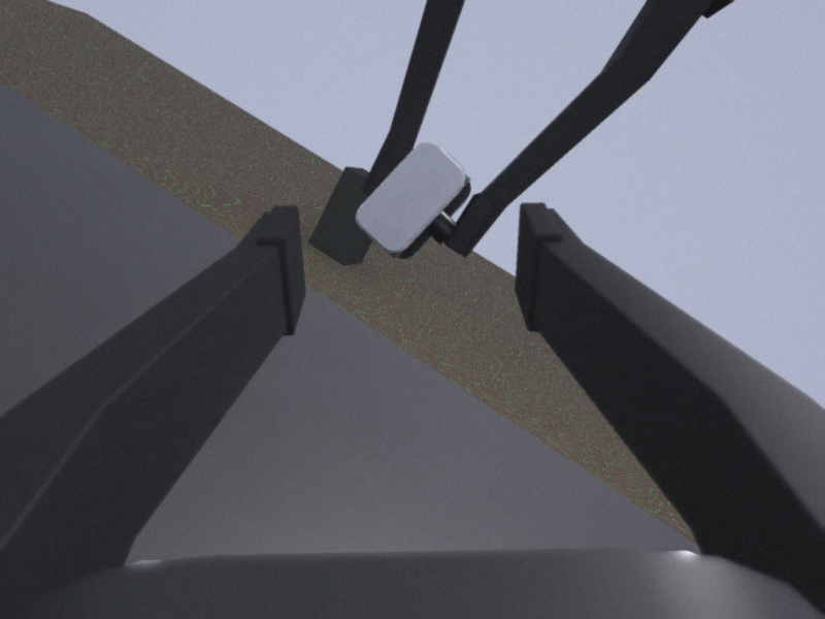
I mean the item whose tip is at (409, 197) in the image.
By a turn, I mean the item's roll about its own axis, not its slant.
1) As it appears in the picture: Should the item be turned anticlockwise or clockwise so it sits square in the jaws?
Anticlockwise
